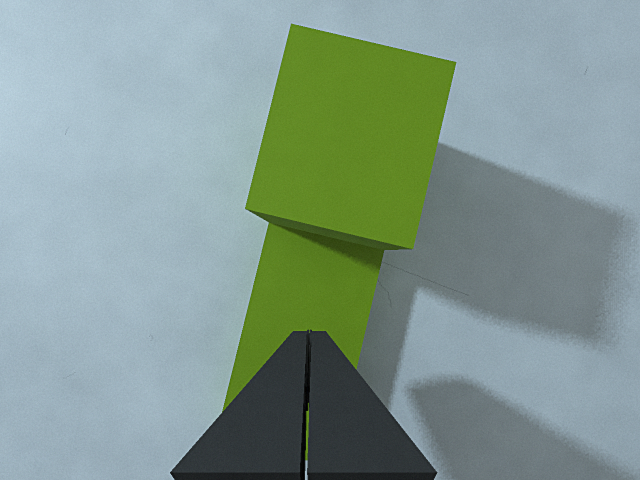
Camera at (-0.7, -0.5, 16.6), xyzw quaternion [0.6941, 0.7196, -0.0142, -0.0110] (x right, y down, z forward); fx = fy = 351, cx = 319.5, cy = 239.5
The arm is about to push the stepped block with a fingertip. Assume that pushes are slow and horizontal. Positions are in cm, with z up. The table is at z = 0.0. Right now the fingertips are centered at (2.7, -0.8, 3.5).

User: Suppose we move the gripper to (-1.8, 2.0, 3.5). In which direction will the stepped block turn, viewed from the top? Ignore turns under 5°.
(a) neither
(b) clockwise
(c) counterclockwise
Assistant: c

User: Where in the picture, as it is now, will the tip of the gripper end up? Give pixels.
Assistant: (389, 226)

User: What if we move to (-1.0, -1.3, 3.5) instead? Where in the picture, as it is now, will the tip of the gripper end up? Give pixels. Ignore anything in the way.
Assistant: (302, 244)

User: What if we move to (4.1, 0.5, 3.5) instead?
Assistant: (346, 382)
